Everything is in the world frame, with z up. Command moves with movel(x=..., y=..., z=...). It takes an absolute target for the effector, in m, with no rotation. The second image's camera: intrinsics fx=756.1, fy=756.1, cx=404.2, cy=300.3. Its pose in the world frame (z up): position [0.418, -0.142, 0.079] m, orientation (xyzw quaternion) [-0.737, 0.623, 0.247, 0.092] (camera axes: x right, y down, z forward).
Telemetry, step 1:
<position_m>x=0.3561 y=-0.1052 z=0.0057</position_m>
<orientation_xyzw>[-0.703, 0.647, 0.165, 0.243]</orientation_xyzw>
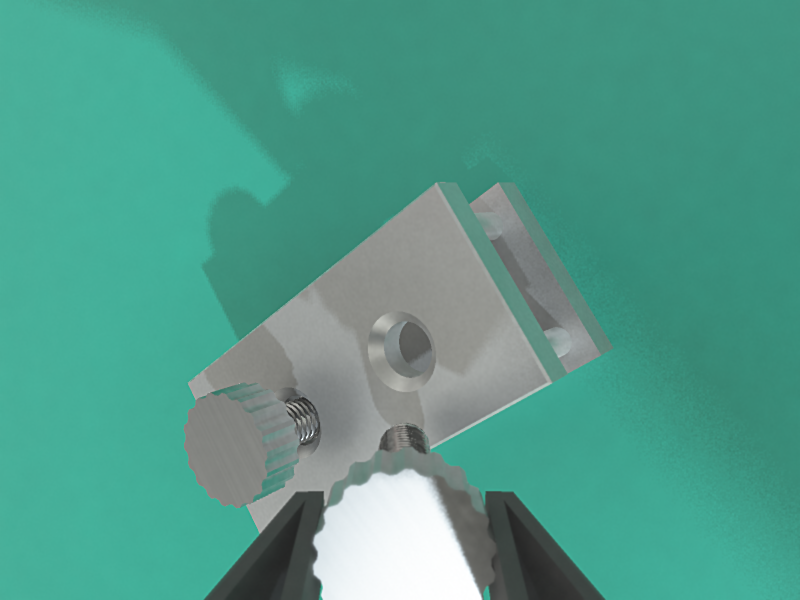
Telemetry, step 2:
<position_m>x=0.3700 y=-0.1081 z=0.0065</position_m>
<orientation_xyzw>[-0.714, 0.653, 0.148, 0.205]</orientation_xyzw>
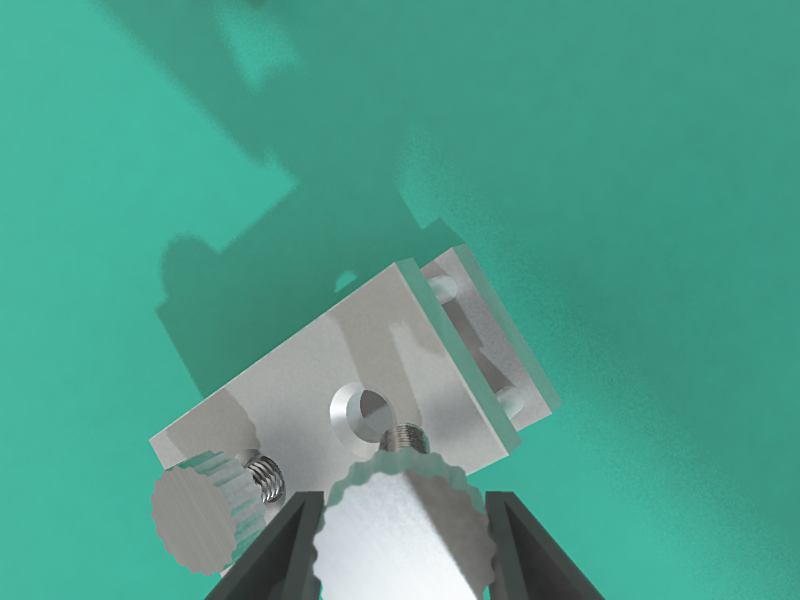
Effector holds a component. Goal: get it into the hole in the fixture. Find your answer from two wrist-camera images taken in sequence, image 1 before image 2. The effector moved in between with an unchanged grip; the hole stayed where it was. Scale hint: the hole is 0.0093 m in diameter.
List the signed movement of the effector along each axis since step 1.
x=0.0139 y=-0.0029 z=0.0008
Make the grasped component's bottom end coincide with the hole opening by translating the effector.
movel(x=0.3695, y=-0.0974, z=0.0013)
